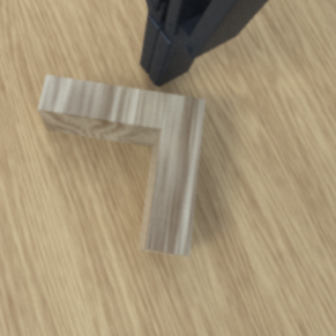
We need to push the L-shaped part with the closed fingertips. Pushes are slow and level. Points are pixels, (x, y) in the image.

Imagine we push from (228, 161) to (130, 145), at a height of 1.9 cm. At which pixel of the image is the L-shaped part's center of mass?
(139, 147)

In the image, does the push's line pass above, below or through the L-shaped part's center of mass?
Through it

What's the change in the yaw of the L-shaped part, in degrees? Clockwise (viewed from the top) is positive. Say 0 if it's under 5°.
0
